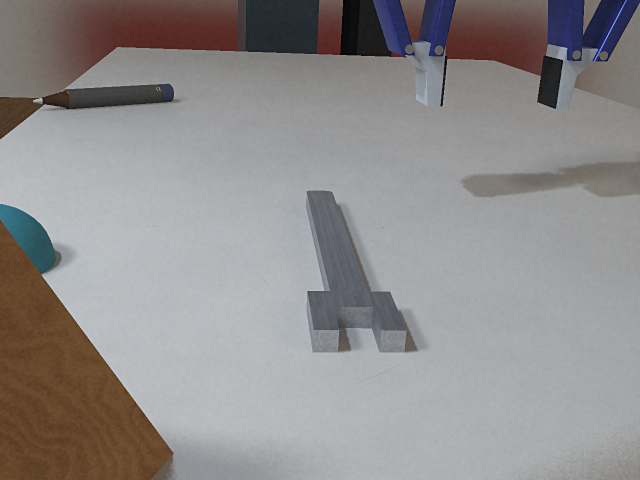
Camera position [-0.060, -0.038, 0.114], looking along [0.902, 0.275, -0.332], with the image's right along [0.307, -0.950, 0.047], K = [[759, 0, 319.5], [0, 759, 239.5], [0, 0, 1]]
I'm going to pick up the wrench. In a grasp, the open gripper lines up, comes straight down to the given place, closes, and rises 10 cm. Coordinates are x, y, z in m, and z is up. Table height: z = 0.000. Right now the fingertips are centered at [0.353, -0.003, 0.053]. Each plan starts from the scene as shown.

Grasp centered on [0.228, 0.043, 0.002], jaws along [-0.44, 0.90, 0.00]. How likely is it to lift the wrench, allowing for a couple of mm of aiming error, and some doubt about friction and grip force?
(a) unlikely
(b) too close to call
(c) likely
c

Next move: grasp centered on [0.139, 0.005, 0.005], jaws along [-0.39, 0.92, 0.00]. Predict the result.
The fingers miss it, and close on air.

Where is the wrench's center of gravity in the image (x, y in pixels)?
[336, 258]

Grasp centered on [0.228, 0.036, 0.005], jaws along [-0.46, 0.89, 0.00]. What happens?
It's held firmly, and lifts cleanly.

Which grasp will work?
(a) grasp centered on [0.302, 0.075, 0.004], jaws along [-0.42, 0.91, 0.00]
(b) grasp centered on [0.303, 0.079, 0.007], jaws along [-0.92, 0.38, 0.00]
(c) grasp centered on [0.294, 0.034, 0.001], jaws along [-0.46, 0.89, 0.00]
(a)
